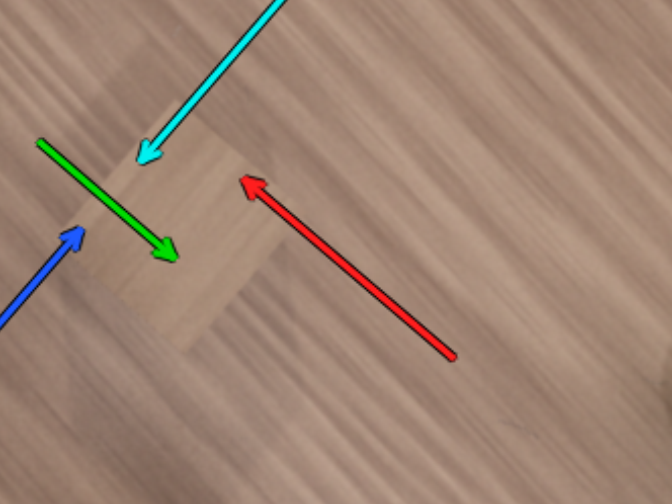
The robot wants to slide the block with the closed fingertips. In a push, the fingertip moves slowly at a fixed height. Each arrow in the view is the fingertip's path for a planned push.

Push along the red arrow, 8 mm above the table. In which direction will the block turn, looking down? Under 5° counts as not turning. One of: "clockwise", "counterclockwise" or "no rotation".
counterclockwise
